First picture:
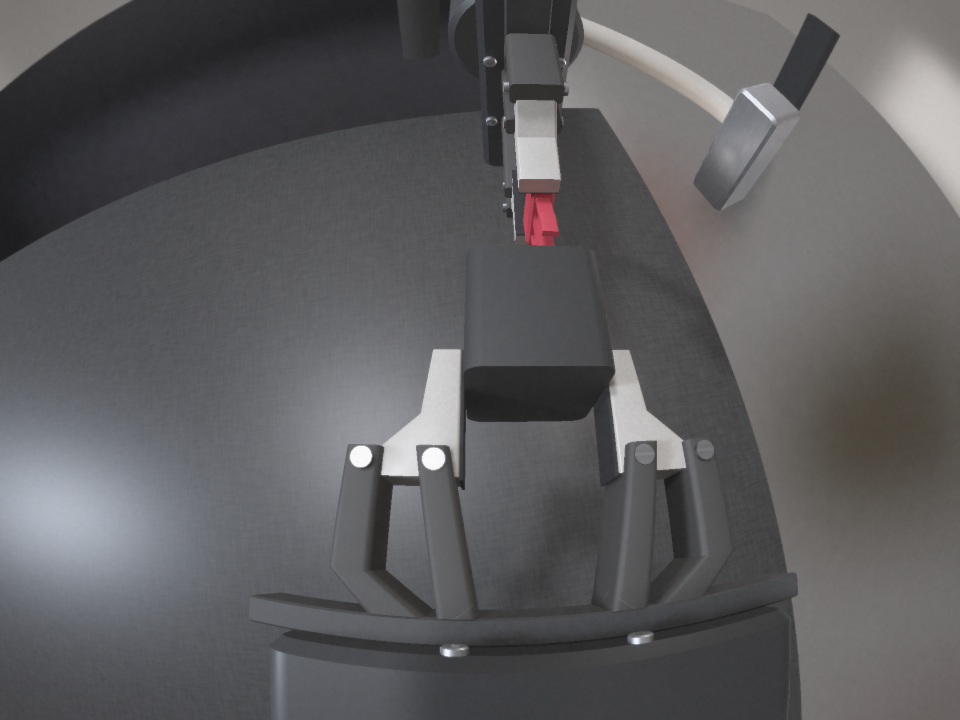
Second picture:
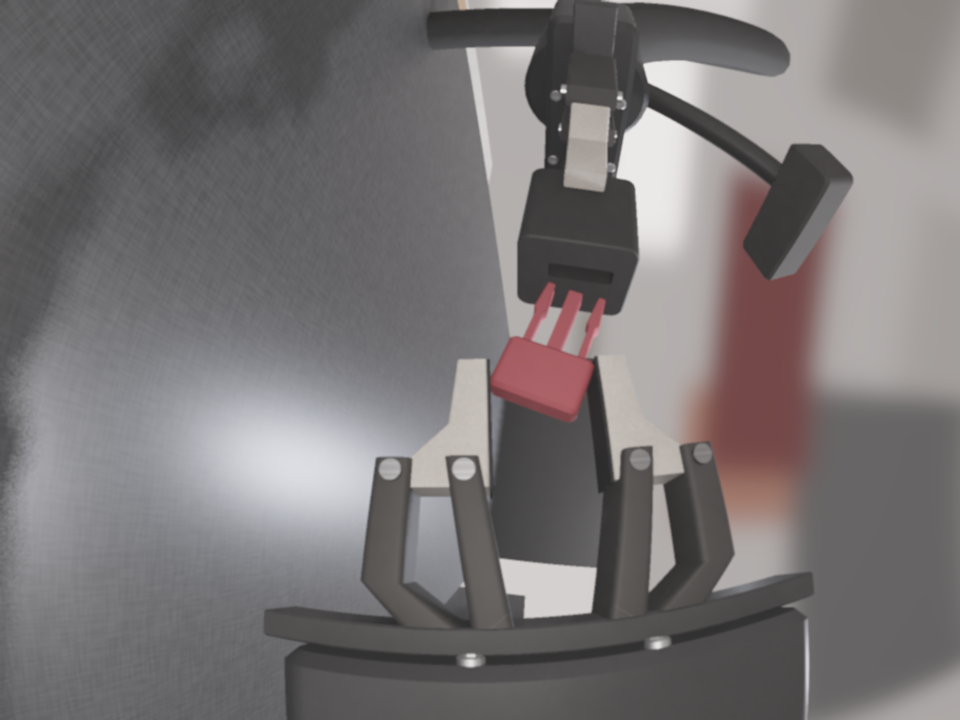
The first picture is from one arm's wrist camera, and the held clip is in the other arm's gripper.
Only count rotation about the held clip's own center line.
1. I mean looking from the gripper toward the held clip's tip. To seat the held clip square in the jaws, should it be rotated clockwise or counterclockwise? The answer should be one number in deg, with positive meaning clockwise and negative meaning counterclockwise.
+4
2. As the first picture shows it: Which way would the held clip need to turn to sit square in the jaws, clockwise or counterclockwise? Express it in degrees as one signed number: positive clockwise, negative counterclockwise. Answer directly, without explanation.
-4
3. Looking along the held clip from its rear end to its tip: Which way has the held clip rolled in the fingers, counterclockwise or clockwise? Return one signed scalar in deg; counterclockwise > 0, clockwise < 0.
+4
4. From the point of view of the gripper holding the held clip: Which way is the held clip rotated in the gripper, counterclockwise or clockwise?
counterclockwise
